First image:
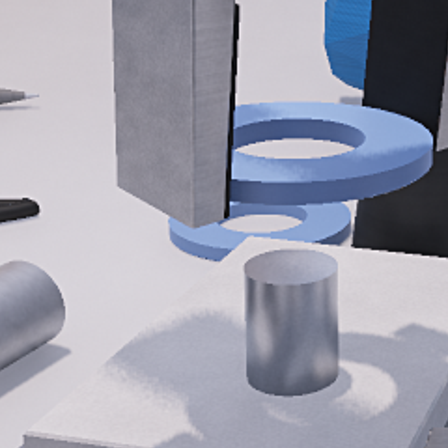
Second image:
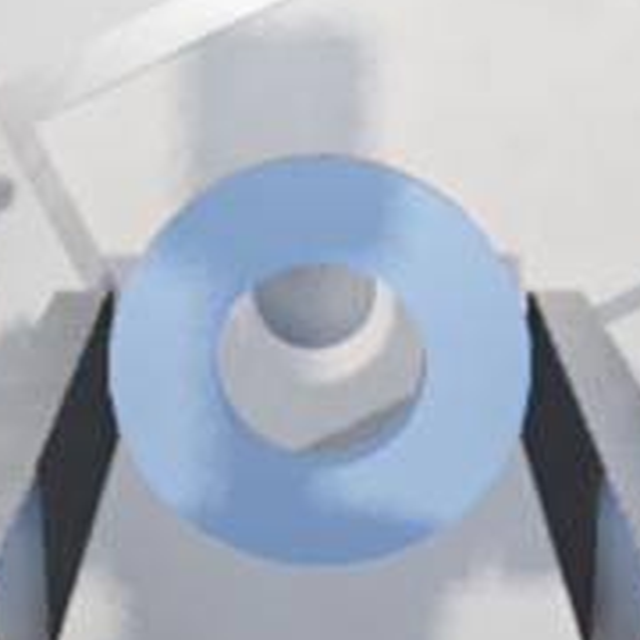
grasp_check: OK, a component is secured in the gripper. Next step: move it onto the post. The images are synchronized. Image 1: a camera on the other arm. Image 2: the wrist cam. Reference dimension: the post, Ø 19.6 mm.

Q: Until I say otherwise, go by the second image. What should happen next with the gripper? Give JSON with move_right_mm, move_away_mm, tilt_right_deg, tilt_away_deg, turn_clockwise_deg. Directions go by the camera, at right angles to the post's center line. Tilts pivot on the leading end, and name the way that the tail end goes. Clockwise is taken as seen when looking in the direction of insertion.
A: {"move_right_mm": -0.8, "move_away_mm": -1.2, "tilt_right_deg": 0, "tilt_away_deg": 0, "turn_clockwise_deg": 0}
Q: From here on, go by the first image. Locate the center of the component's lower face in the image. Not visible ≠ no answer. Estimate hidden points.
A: [295, 159]
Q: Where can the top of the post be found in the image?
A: [291, 266]
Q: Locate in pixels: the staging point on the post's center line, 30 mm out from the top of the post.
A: [288, 130]
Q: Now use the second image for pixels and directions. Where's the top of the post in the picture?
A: [314, 289]
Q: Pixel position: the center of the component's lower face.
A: [319, 353]
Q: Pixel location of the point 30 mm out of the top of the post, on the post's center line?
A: [313, 362]
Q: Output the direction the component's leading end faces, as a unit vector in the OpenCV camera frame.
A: [0.00, -0.10, 0.99]
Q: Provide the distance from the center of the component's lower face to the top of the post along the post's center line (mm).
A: 24
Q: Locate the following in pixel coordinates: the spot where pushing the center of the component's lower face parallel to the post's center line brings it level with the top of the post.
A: [319, 297]
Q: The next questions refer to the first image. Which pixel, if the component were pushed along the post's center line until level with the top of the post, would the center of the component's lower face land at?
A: [297, 266]
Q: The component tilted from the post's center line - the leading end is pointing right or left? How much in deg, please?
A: 0 degrees
